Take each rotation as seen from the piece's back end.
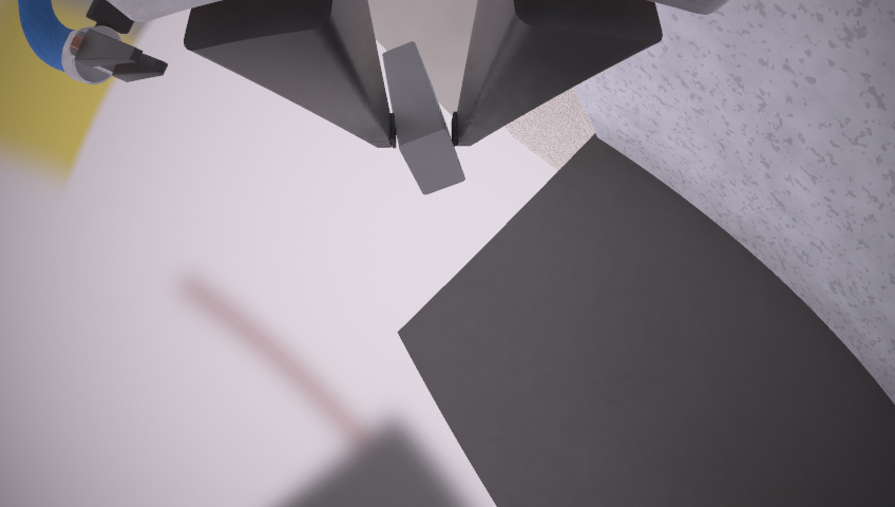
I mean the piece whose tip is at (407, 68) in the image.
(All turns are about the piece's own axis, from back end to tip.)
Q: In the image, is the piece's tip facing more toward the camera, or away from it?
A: Away
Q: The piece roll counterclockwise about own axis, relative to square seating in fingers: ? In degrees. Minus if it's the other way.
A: 19
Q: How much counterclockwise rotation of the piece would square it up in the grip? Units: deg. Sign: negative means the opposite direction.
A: -19
